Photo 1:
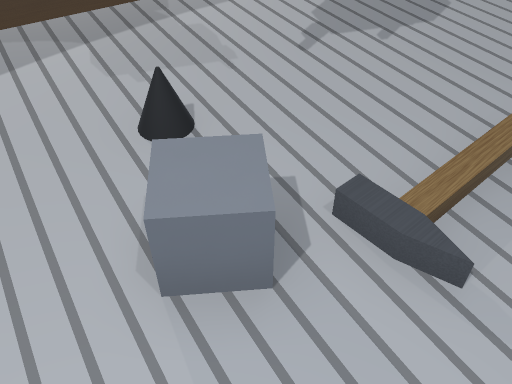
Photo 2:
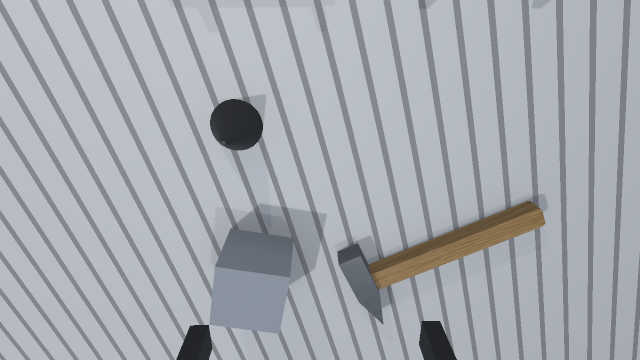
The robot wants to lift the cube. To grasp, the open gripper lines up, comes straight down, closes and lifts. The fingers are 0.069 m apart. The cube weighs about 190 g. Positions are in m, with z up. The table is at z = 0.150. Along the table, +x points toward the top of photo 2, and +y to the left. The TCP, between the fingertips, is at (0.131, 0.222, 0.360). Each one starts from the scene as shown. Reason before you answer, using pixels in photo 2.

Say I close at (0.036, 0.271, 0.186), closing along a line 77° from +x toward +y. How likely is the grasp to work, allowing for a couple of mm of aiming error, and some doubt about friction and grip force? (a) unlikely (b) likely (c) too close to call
Open fingertips: (217, 255) and (296, 270)
Their height above the table: 0.036 m
Way in: clear.
The fingers overlap it by 0.024 m from their tips.
Width at the pads: 0.059 m
Once gripped, the pads press on it head-on.
Weight: about 190 g
Center of mass: (253, 278), 0.022 m horizontally from the middle of where it's gripped
The pads can hold that.
Answer: b

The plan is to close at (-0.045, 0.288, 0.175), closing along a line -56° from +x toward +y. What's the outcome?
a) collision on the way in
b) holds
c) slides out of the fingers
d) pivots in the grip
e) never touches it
Open fingertips: (219, 341) and (275, 310)
Their height above the table: 0.025 m
Way in: a finger hits the cube at (273, 333).
Answer: a

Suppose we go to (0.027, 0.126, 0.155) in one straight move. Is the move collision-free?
Path of the gripper's tip: (315, 332) to (414, 250)
Height above the table: 0.210 m to 0.005 m
After 0.235 m, a finger hits the hammer at (454, 254).
Answer: No.
